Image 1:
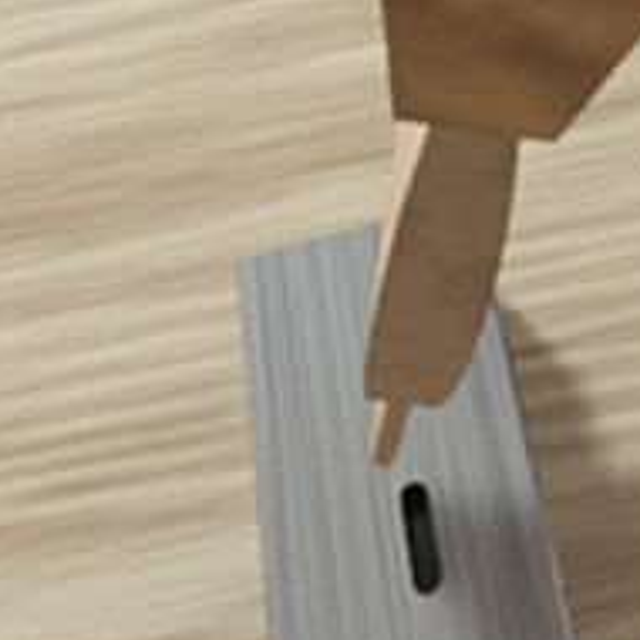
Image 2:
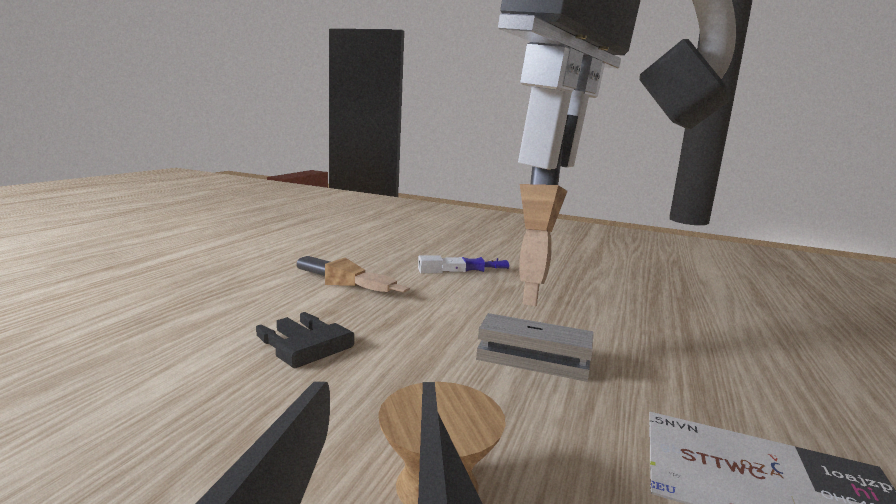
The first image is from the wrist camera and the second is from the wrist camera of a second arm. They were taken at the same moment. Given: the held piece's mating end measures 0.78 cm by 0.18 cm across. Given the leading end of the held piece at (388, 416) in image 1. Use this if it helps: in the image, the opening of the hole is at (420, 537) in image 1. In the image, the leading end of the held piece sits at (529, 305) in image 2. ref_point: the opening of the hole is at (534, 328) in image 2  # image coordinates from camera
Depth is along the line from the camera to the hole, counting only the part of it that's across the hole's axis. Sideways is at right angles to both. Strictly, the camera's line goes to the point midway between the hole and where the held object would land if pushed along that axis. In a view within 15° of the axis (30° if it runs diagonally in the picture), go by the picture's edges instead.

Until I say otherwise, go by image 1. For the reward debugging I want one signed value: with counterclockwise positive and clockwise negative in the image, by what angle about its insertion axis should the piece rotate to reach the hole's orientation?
15°
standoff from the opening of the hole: 12.1 mm
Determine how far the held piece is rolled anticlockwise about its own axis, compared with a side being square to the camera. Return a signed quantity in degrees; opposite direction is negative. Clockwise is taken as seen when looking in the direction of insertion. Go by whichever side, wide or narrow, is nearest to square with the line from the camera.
7
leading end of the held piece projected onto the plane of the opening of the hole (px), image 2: (527, 326)
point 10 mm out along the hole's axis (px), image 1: (397, 485)
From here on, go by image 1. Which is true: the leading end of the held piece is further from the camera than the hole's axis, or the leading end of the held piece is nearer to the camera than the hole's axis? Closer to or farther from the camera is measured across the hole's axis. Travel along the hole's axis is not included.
further
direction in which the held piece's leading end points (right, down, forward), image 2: [-0.12, 0.99, -0.03]
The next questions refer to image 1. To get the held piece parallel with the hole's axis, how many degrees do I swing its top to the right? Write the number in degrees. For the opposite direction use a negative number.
-18
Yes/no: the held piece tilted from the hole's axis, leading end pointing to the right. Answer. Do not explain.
no
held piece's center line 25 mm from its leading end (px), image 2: (535, 257)
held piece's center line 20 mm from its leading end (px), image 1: (430, 252)
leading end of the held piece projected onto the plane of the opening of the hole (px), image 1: (415, 482)
